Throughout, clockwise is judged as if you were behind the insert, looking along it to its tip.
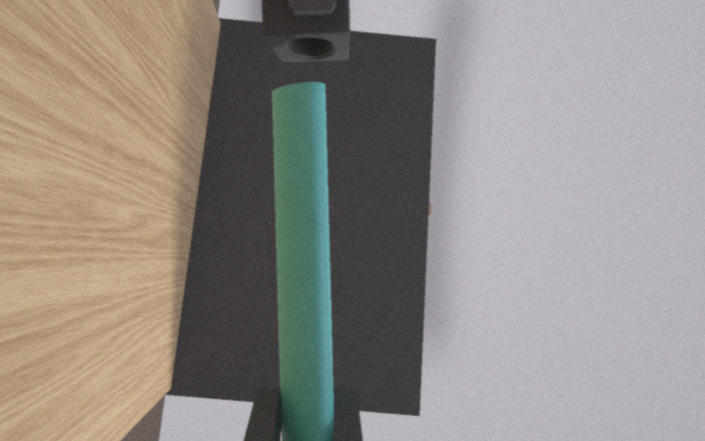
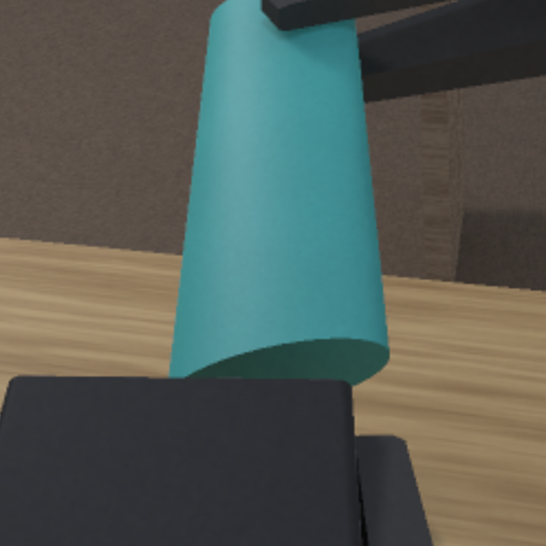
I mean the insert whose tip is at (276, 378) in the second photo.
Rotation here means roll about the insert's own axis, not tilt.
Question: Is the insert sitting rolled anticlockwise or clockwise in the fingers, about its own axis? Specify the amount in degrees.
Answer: clockwise, 18.6°
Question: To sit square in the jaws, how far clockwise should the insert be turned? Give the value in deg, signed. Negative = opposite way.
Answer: -18.6
